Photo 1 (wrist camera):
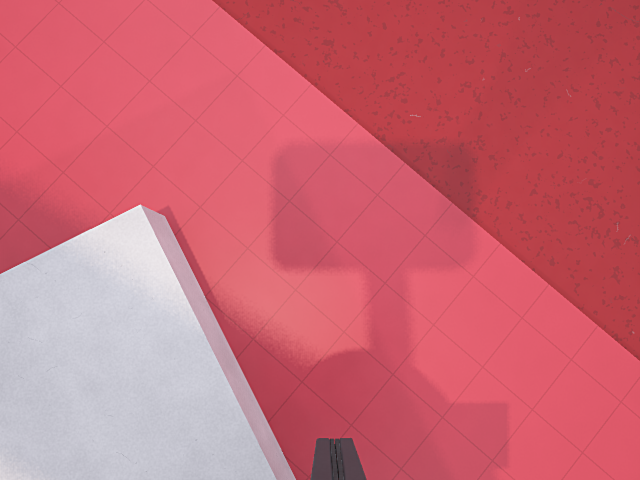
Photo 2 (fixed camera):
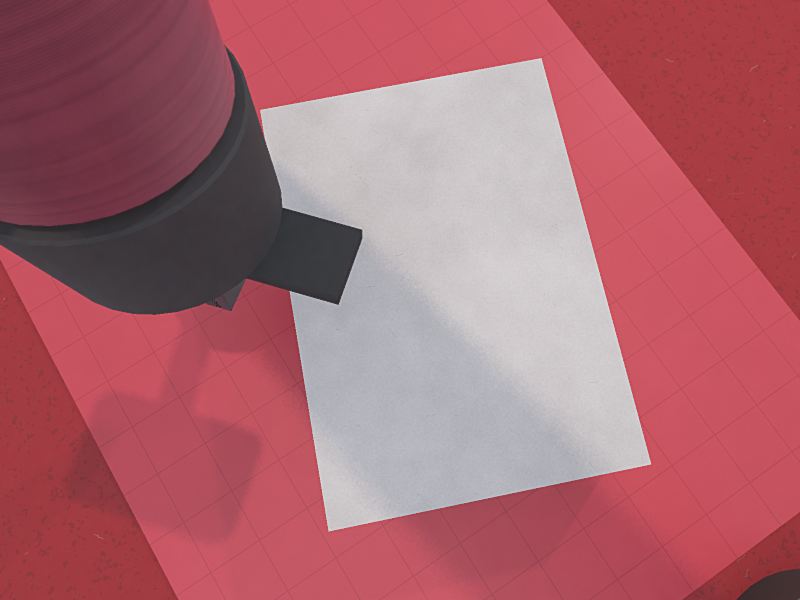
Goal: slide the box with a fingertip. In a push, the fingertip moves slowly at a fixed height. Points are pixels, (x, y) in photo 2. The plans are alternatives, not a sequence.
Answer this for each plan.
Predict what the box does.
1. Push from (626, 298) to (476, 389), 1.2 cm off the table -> It slides, and turns clockwise by about 30° (seen from above).
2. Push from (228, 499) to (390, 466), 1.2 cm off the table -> It slides, and turns counterclockwise by about 15° (seen from above).
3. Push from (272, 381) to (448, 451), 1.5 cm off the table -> It slides, and turns counterclockwise by about 30° (seen from above).
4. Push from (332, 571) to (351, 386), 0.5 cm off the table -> It slides, and turns clockwise by about 10° (seen from above).
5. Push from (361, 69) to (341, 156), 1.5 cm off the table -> It slides, and turns counterclockwise by about 10° (seen from above).
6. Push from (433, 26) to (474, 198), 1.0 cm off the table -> It slides, and turns clockwise by about 10° (seen from above).
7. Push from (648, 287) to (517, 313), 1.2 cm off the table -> It slides, and turns clockwise by about 10° (seen from above).
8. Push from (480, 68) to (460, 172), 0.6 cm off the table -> It slides along with almost no turn.
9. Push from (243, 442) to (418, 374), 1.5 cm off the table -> It slides, and turns counterclockwise by about 15° (seen from above).
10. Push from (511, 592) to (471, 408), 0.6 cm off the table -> It slides along with almost no turn.
